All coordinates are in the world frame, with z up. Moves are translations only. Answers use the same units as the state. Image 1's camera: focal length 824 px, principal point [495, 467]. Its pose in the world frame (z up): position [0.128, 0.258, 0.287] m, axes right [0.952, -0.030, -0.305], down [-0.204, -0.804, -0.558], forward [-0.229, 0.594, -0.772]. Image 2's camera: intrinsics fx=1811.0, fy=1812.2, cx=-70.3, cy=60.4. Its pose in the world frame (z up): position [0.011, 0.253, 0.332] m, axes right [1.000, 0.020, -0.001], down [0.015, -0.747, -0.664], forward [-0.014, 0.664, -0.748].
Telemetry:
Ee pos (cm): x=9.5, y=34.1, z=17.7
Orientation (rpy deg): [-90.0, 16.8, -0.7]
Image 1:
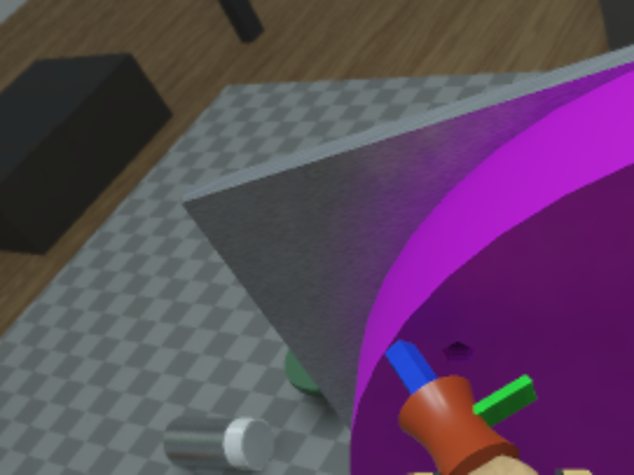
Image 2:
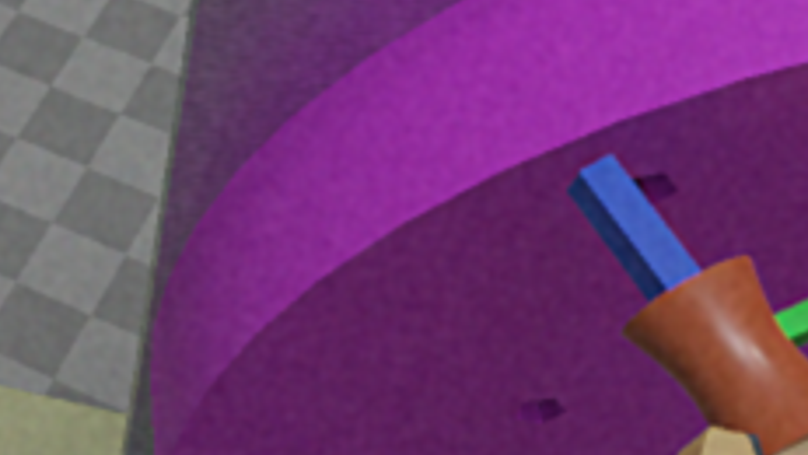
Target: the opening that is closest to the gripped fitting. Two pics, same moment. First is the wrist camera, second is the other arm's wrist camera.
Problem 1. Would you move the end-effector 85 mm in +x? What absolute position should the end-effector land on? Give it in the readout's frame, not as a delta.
x=18.0, y=34.1, z=17.7
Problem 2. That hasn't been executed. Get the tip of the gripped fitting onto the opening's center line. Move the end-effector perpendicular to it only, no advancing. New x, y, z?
x=10.4, y=34.1, z=16.9
